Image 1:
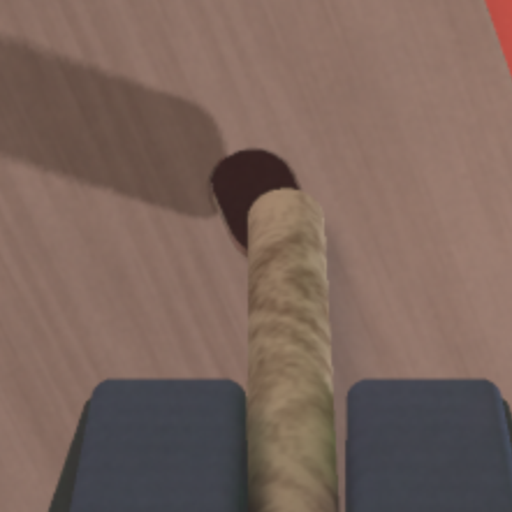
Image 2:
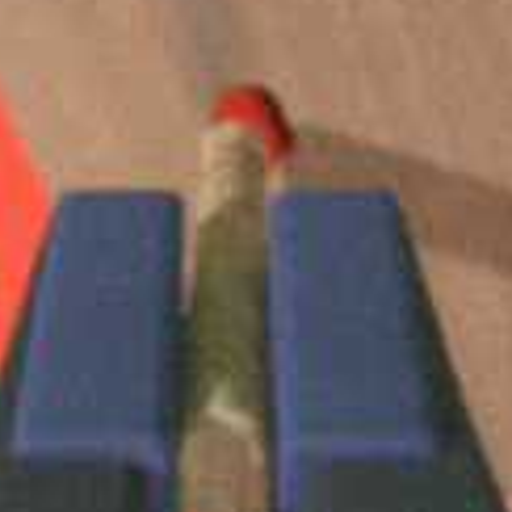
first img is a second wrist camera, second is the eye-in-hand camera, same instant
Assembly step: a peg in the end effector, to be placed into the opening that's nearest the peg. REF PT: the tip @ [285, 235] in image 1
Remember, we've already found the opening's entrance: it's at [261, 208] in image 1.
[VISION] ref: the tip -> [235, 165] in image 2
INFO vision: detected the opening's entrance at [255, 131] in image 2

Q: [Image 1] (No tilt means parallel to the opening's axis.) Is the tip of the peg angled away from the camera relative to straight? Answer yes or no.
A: no

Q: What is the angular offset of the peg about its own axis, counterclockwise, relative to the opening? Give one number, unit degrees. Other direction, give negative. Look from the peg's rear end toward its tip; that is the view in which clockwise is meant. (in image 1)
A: -21

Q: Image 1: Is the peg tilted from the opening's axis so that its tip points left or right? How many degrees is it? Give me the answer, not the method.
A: left, 1°
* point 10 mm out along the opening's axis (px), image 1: [258, 260]
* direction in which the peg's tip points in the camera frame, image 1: [-0.02, -0.61, 0.79]
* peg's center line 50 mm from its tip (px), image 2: [225, 394]
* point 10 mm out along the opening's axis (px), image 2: [256, 178]
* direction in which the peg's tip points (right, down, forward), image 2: [0.02, -0.32, 0.95]
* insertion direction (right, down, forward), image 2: [0.00, -0.47, 0.88]
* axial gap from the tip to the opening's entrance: 6 mm
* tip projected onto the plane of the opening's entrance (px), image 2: [234, 135]
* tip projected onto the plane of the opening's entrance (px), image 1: [286, 203]

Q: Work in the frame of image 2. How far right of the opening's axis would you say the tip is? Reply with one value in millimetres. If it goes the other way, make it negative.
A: -2

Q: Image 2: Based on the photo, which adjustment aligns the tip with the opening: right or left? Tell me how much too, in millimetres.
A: right, 2 mm
